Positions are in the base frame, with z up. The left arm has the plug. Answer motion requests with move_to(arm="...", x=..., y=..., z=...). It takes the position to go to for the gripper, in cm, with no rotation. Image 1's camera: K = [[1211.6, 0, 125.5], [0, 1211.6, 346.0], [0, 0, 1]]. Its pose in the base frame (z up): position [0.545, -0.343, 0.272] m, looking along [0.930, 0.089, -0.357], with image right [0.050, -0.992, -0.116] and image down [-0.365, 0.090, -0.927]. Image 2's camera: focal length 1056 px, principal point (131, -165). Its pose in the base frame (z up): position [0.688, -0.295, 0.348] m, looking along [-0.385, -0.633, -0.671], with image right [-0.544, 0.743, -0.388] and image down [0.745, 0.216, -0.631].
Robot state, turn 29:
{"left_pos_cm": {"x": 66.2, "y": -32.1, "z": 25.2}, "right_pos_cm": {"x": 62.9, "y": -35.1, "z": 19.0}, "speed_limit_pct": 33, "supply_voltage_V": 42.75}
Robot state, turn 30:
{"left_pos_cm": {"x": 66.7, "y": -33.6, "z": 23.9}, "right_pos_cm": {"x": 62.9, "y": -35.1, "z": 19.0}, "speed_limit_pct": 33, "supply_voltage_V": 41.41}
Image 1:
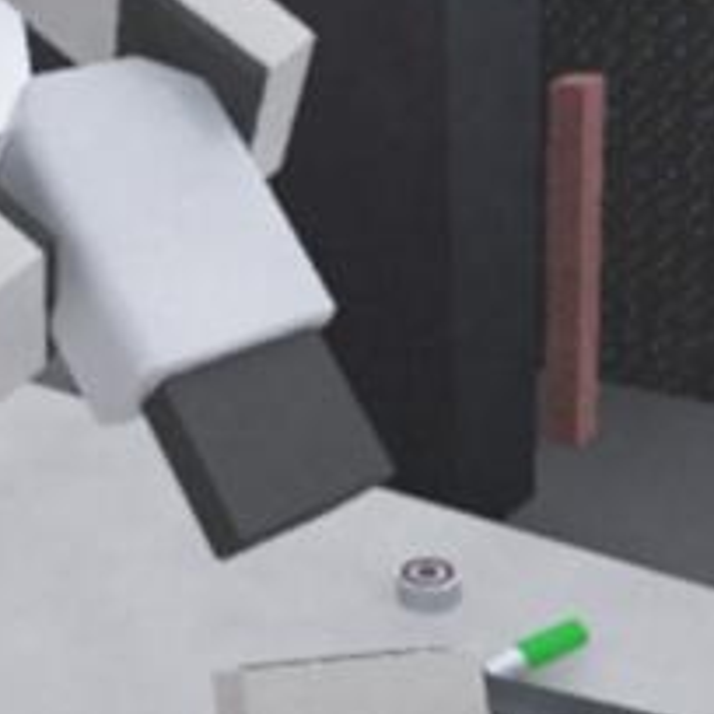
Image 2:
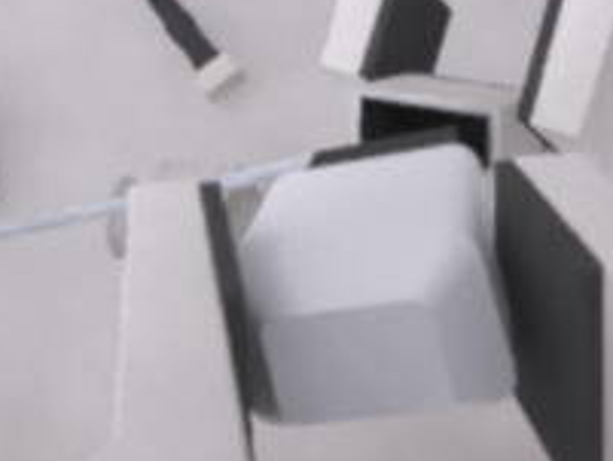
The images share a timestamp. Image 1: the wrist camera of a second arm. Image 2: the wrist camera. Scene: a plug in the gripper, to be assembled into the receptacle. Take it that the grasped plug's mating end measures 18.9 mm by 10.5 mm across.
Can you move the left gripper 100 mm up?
move_to(arm="left", x=66.7, y=-33.6, z=33.9)
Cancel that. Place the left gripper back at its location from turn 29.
move_to(arm="left", x=66.2, y=-32.1, z=25.2)
